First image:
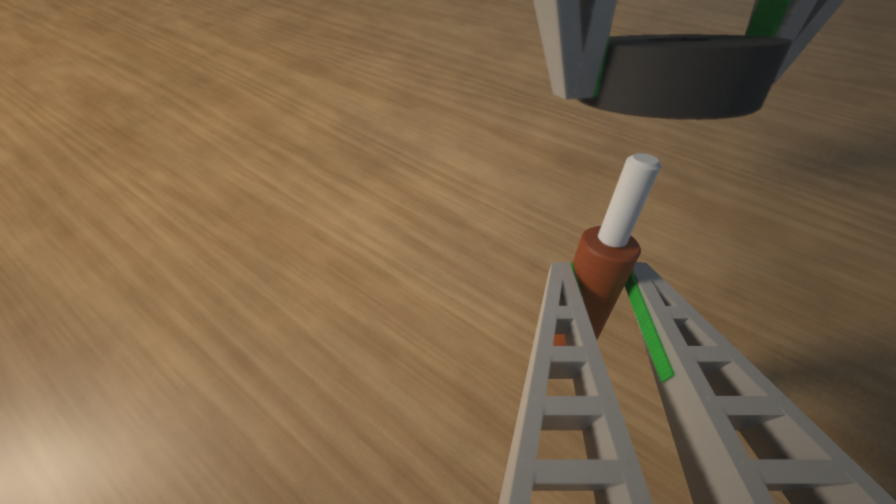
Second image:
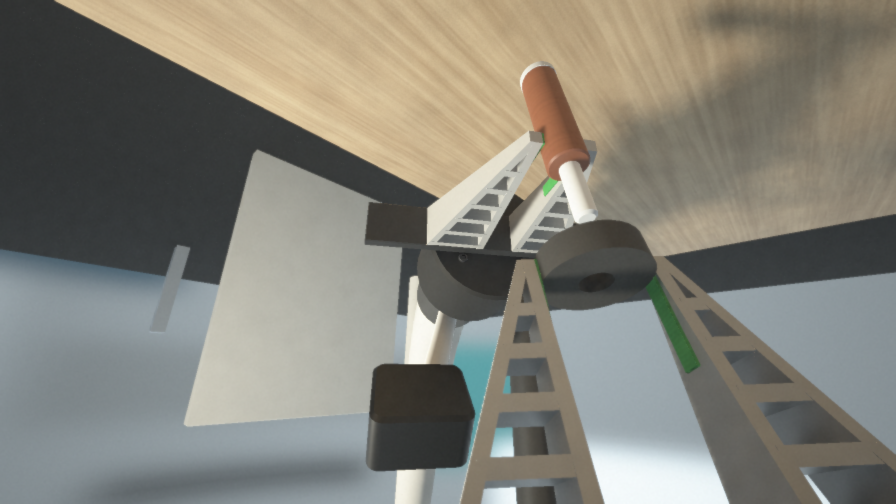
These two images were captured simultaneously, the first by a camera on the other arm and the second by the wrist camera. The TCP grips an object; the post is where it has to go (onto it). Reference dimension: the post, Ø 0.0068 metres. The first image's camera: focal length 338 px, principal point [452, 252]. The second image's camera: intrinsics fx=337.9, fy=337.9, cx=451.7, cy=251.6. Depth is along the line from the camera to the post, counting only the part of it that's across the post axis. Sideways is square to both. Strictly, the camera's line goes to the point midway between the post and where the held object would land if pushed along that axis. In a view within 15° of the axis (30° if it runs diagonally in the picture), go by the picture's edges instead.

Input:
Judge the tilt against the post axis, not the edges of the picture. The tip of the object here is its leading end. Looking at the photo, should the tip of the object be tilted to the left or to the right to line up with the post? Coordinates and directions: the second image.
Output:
To the right.
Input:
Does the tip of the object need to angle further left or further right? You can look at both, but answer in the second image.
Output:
Further right
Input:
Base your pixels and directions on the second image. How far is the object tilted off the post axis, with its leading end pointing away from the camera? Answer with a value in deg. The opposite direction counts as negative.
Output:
6
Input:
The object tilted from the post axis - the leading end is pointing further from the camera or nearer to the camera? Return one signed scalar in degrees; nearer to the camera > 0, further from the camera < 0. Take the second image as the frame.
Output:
-6
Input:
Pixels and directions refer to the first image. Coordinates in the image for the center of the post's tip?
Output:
[645, 158]
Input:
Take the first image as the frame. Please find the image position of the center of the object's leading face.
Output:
[659, 99]
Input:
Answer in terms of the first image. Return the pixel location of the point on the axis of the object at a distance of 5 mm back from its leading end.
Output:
[668, 67]
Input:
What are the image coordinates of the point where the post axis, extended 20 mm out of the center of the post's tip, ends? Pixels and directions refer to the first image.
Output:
[691, 46]
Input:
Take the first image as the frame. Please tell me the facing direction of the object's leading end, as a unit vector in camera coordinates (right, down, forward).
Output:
[0.03, 0.82, 0.58]
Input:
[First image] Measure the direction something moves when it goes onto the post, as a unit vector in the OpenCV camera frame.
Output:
[-0.01, 0.76, 0.65]
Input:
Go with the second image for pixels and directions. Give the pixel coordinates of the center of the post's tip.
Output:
[587, 218]
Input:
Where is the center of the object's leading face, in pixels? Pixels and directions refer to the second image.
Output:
[586, 255]
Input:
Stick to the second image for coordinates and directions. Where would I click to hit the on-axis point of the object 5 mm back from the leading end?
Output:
[591, 270]
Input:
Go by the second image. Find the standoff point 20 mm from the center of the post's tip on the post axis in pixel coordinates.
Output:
[608, 278]
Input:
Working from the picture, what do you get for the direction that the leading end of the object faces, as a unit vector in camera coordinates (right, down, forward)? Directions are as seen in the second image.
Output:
[-0.04, -0.78, 0.63]
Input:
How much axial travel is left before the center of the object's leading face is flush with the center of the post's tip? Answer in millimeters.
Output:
12.0 mm
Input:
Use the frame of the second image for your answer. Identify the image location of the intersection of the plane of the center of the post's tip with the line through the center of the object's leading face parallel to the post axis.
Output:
[575, 221]
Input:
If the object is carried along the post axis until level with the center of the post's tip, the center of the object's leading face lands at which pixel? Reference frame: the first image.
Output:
[634, 161]
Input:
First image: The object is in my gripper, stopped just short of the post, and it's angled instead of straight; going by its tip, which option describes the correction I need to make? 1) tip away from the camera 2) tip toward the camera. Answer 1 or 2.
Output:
1
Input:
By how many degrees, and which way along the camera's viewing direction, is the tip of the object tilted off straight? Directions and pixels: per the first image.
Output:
3° toward the camera
